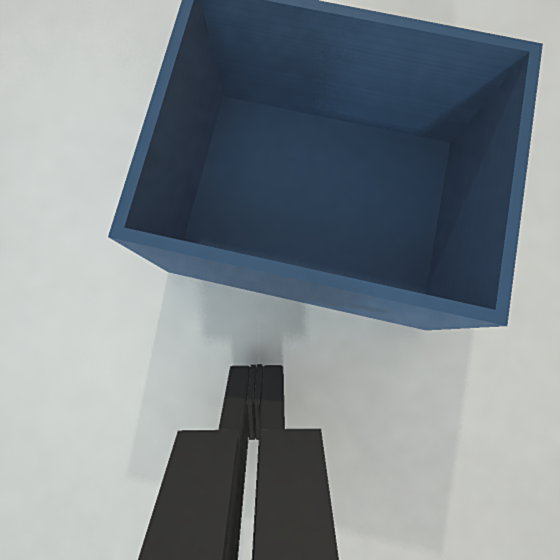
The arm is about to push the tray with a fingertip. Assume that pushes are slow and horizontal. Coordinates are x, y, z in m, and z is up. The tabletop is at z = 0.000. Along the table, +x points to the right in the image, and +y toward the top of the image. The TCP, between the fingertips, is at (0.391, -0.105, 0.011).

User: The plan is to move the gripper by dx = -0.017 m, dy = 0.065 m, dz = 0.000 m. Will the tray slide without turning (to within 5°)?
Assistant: No

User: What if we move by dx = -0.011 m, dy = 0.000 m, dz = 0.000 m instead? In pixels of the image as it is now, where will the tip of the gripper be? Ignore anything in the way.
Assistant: (232, 381)

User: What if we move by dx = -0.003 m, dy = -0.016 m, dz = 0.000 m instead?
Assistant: (249, 420)
